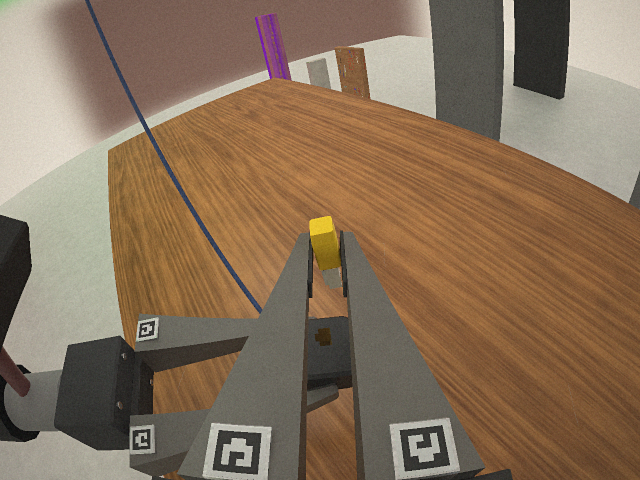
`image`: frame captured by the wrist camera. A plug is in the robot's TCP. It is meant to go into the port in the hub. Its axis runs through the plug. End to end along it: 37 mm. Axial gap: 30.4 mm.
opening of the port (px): (324, 336)
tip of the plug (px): (335, 280)
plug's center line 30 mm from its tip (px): (323, 237)
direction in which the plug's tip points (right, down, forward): [0.21, 0.77, 0.60]
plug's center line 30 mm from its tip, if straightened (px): (335, 239)
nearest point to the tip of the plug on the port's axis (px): (324, 305)

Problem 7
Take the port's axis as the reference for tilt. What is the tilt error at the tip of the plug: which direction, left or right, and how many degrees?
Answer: Right, 11°

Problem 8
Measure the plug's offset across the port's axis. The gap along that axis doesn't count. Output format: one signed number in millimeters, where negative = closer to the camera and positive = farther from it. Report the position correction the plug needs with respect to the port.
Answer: -16

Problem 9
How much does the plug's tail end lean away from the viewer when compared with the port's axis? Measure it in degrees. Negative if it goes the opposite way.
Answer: 4

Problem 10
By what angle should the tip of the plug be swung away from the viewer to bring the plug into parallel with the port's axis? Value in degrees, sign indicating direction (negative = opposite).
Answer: 4
